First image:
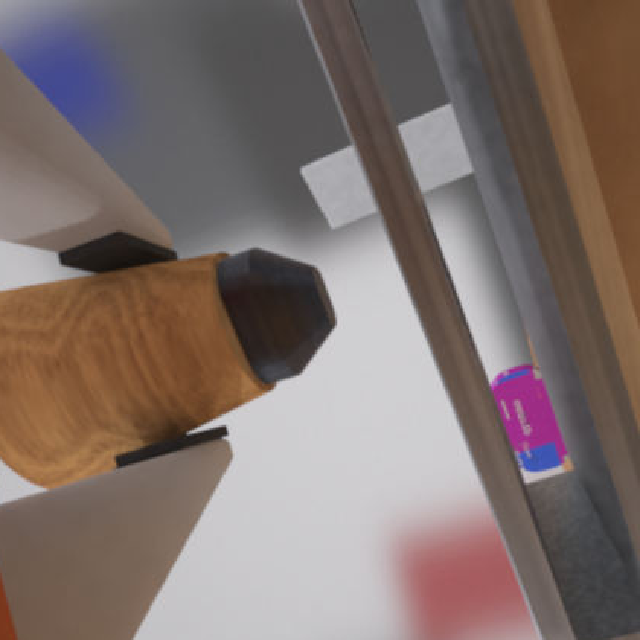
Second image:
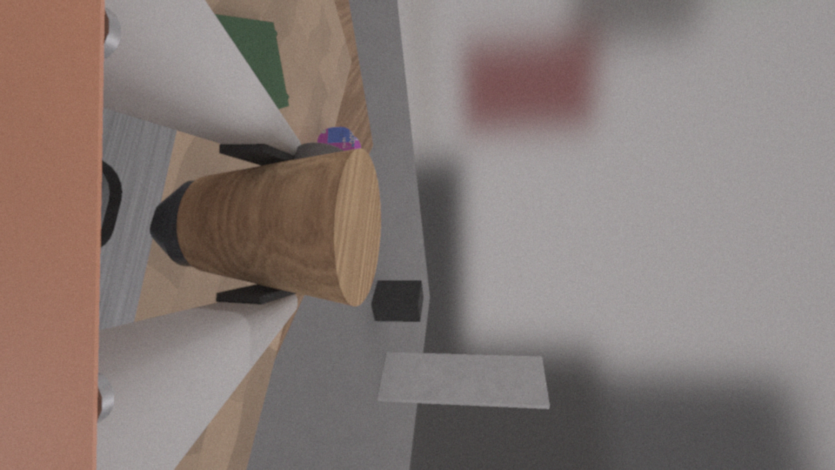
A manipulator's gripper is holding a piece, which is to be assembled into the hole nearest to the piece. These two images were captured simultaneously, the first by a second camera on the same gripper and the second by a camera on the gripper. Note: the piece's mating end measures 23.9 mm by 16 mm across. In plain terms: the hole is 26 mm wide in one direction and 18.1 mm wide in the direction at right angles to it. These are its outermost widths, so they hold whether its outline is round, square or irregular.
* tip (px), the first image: (325, 296)
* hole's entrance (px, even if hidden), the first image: (423, 286)
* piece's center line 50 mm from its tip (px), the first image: (80, 378)
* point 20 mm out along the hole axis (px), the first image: (311, 328)
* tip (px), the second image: (162, 222)
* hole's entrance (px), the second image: (90, 203)
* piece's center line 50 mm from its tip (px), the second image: (333, 226)
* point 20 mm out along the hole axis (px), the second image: (156, 201)
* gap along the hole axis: 0.0171 m
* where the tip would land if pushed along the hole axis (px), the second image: (108, 223)
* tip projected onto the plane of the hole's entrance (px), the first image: (416, 261)
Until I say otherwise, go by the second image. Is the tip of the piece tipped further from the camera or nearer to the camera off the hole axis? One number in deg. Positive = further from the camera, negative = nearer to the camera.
2
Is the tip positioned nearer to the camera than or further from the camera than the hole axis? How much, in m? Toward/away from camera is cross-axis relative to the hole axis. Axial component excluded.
further, 0.0050 m
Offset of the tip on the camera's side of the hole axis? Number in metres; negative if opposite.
-0.0050
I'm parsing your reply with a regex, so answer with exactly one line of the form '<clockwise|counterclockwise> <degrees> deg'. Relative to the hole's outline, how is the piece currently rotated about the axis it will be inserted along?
clockwise 3 deg
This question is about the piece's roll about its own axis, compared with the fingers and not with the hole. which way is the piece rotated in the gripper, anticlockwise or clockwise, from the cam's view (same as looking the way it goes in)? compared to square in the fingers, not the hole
clockwise
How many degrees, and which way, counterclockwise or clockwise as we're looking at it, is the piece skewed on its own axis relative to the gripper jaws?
20 degrees clockwise
